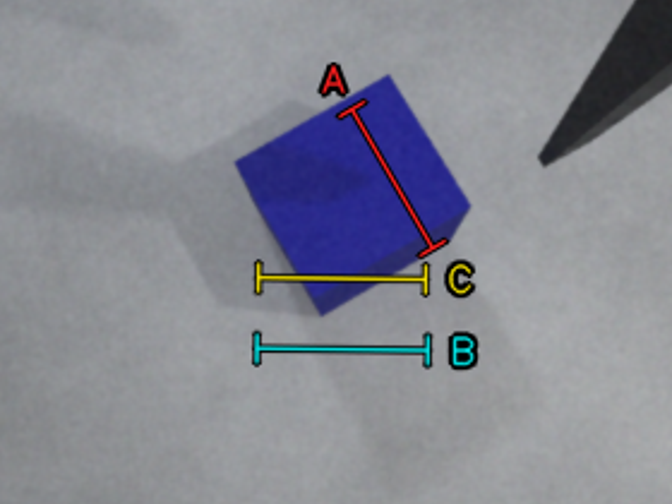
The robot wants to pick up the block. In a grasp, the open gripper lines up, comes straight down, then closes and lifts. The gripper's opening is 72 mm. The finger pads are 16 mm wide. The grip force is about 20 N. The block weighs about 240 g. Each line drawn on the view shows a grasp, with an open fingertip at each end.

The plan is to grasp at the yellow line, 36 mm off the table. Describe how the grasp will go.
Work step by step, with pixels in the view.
Open fingertips: (258, 277) and (425, 279)
Way in: clear.
The fingers overlap it by 21 mm from their tips.
They meet a corner or a slope.
That's too steep for friction to hold.
Answer: It slips out as the fingers close.
